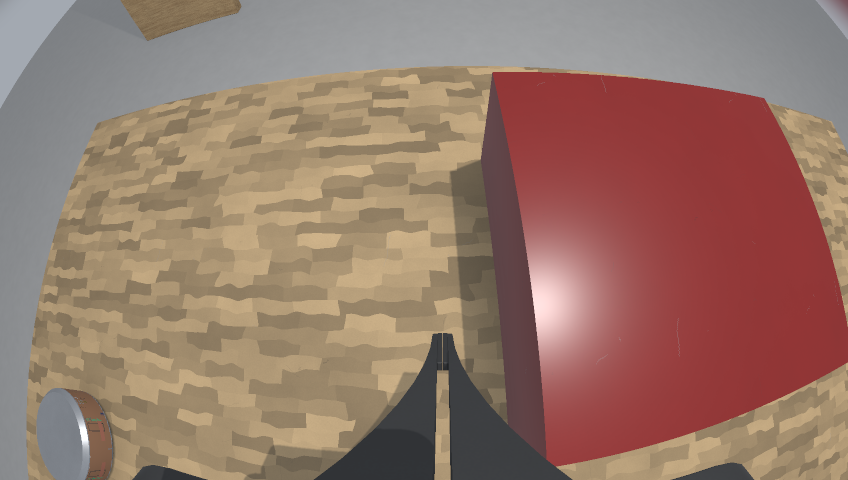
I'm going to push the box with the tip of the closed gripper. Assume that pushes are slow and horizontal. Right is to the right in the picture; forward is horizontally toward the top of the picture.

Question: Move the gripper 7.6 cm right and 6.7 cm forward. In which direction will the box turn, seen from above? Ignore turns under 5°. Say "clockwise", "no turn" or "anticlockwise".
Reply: clockwise
